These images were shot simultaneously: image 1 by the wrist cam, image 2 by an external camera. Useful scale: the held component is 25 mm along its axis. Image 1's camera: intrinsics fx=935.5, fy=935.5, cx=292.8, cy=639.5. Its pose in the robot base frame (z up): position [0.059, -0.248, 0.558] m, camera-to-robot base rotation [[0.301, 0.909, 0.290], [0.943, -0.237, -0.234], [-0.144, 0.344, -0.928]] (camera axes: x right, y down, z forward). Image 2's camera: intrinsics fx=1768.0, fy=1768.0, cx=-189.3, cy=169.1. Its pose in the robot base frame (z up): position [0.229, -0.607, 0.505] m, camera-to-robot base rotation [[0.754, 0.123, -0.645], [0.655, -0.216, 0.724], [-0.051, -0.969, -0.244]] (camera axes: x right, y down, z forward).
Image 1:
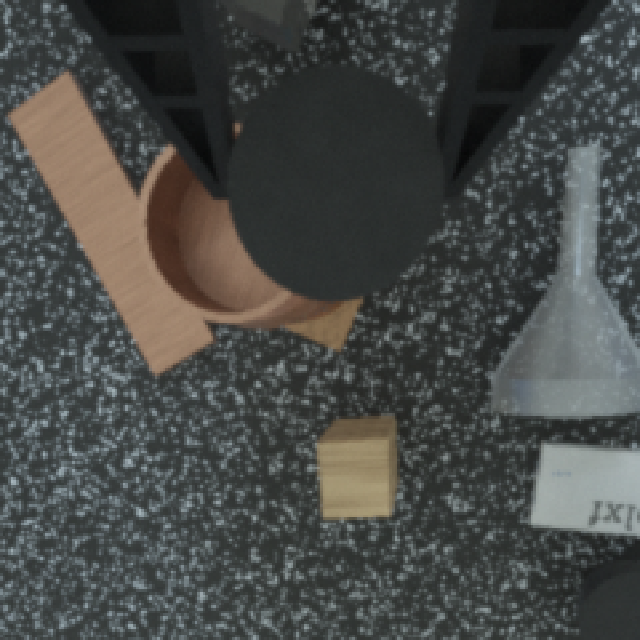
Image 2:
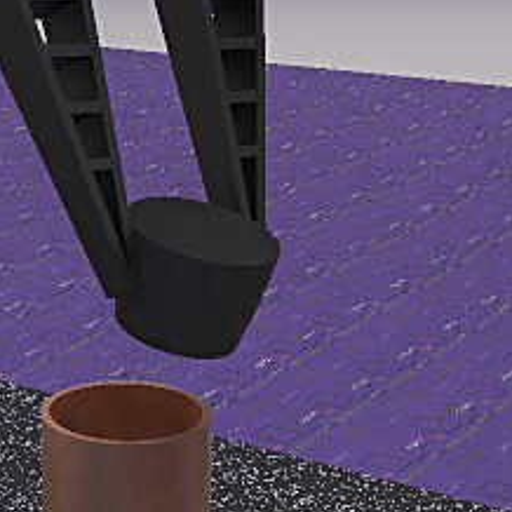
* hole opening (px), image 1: [226, 226]
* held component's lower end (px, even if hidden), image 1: [334, 168]
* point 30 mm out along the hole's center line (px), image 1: [190, 214]
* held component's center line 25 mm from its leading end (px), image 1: [335, 190]
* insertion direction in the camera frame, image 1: [0.14, -0.34, 0.93]
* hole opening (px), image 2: [125, 411]
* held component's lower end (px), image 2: [175, 327]
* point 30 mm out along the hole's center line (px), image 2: [124, 283]
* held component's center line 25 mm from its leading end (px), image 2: [202, 231]
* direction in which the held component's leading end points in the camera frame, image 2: [-0.17, 0.91, 0.38]
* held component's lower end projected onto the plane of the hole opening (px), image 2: [175, 376]
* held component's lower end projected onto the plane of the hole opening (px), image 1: [340, 175]

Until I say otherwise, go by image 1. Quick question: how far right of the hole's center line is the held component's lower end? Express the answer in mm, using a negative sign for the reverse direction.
23

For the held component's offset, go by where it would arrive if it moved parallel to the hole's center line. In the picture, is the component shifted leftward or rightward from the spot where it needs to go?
It's shifted rightward.

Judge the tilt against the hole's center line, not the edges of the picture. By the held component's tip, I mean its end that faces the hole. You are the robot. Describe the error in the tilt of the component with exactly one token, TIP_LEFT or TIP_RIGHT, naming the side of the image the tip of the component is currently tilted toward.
TIP_LEFT

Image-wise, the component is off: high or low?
High

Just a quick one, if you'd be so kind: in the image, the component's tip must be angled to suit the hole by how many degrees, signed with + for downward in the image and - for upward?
+14°

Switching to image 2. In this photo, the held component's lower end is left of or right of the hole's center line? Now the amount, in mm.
right, 11 mm
